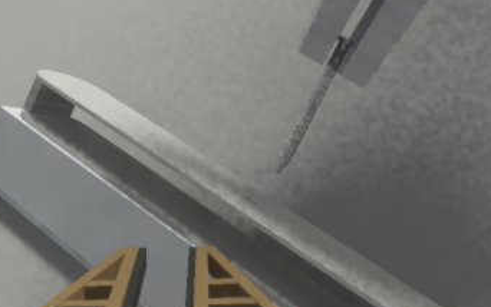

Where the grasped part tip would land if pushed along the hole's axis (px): [261, 204]
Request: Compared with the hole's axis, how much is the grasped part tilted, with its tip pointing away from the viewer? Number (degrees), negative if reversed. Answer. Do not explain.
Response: 0.0
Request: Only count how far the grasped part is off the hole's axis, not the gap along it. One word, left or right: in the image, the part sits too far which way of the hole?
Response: right
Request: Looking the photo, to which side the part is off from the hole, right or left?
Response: Right
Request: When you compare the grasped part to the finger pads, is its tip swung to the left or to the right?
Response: Right
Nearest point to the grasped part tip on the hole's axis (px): [268, 168]
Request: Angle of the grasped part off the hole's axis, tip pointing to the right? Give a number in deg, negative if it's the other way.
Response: 0.0
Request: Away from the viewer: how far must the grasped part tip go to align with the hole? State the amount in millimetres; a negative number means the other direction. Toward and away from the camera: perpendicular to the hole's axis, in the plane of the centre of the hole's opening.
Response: -0.5
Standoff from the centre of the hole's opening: 8.3 mm
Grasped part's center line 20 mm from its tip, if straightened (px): [317, 95]
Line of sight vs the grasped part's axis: 79.3°
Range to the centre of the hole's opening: 15.9 cm
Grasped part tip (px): [277, 173]
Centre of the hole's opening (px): [252, 200]
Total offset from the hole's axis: 2.5 mm
